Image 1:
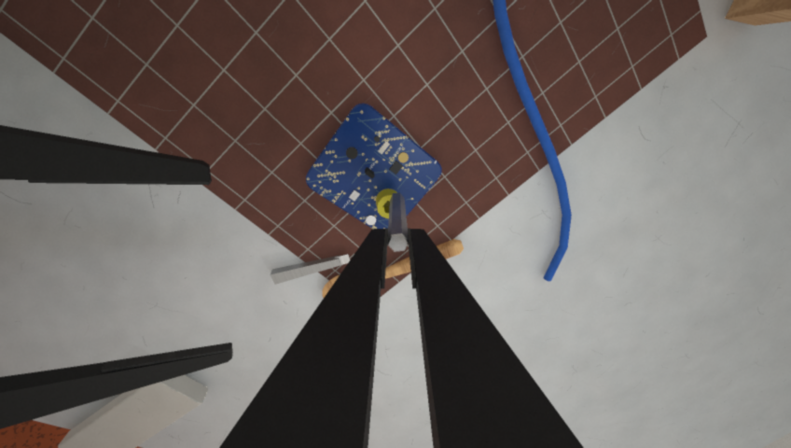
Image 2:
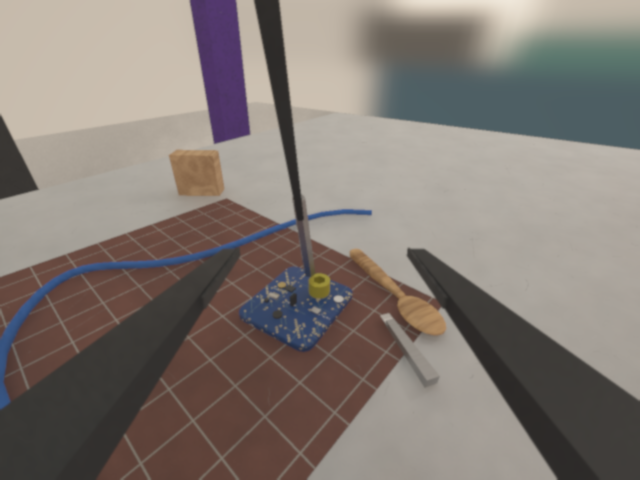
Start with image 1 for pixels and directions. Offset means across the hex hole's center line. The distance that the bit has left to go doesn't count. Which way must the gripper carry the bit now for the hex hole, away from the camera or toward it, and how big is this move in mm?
Away from the camera, 5.4 mm.
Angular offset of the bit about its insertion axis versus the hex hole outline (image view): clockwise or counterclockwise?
counterclockwise
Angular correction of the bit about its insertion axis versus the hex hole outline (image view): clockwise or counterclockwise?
clockwise
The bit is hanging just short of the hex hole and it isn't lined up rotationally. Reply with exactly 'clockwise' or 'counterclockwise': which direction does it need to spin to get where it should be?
clockwise
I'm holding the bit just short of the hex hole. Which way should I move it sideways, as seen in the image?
Left.
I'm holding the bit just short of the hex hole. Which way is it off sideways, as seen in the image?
Right.
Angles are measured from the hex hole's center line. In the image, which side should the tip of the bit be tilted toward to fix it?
Left
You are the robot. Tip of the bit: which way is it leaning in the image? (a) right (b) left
a
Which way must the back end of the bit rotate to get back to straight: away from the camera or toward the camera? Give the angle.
Away from the camera, 8°
